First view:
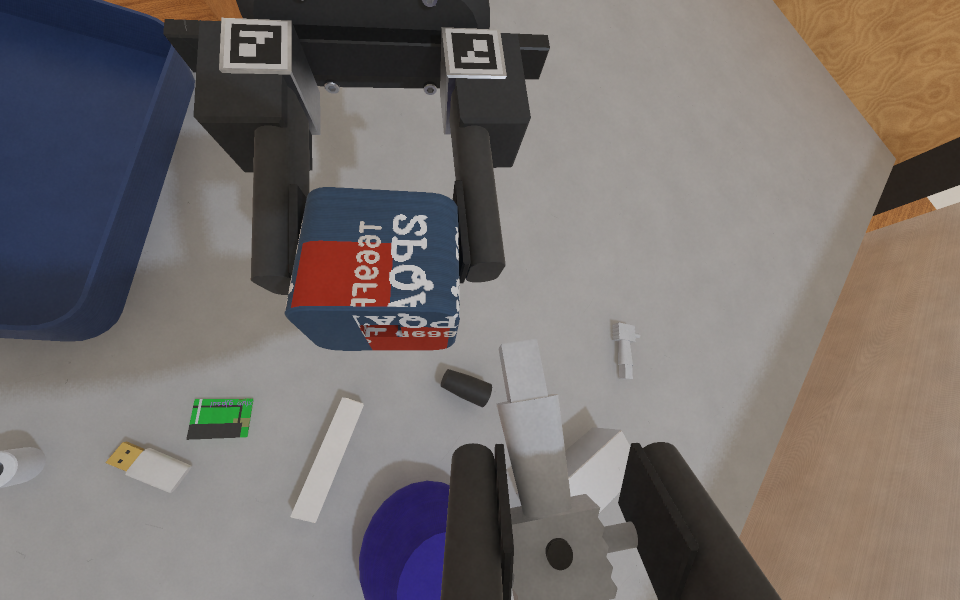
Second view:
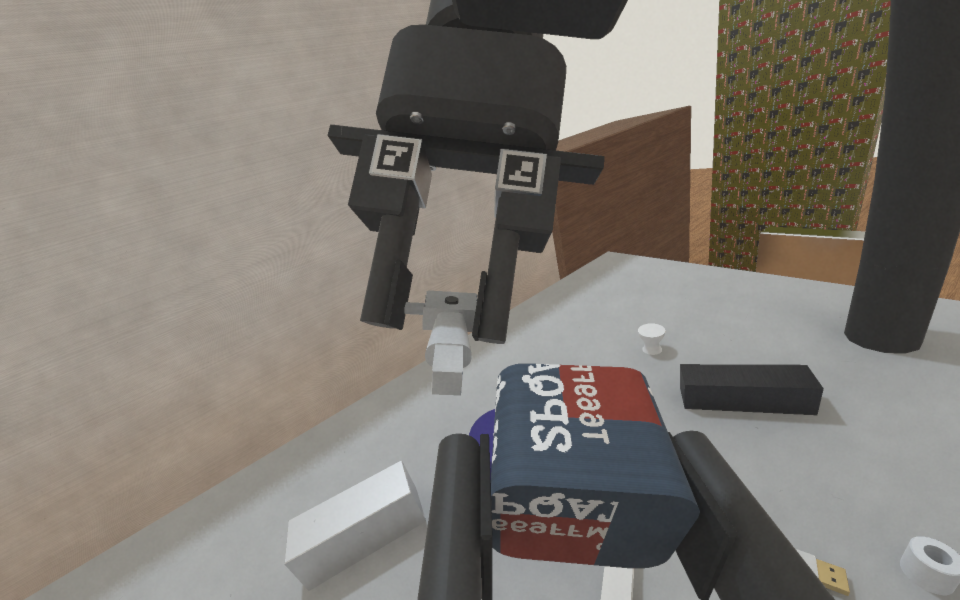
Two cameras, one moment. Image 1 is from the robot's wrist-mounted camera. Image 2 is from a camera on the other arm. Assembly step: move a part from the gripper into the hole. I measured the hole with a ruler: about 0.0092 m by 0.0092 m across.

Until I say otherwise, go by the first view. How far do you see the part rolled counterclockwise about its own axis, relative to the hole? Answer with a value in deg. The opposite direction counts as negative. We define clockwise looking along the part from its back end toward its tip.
+7
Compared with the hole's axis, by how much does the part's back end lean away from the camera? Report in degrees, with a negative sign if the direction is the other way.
+9
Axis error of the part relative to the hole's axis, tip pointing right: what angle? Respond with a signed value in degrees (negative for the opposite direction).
-8
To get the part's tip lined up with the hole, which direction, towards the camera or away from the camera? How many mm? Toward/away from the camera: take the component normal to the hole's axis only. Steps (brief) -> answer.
The first view: tip at (516, 343), hole at (382, 331)
The second view: tip at (446, 383), hole at (565, 400)
Let g be the gap along the axis, d the offset away from the first view's camera, and s the offset to the right in the first view
s ≈ 32.8 mm
In the first view it looks 1.3 mm out along the axis: 0.95 g + 0.31 d - 0.06 s = 1.3
In the second view it looks 7.0 mm out along the axis: 0.77 g - 0.62 d + 0.15 s = 7.0
Solving: g = 3.2 mm, d = 0.7 mm
So: 0.7 mm towards
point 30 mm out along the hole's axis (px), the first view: (372, 468)
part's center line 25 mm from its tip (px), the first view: (536, 448)
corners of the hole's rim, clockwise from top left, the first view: (358, 324), (400, 325), (403, 337), (365, 337)
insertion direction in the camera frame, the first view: [-0.04, -0.92, 0.39]
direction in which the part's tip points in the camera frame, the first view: [-0.16, -0.96, 0.22]
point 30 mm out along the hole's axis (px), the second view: (555, 329)
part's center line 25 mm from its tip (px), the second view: (449, 337)
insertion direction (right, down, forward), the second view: [-0.09, 0.57, -0.82]
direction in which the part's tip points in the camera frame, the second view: [0.05, 0.43, -0.90]
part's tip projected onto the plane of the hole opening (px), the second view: (444, 392)
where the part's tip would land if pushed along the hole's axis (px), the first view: (515, 330)
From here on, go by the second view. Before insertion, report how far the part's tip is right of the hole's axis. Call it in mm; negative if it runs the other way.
-32.9
